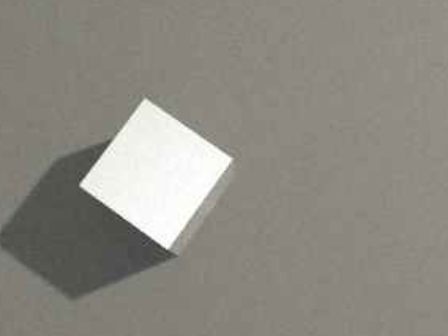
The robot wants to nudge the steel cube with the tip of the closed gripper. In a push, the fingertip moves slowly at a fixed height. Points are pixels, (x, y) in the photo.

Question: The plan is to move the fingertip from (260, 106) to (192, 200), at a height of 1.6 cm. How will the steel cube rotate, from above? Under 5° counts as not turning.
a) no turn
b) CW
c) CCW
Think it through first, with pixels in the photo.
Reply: In the photo, it goes mostly down.
The center of mass is at (162, 180).
The push's line passes right of the center of mass.
Pushing down, right of the center of mass, turns it clockwise.
Answer: b
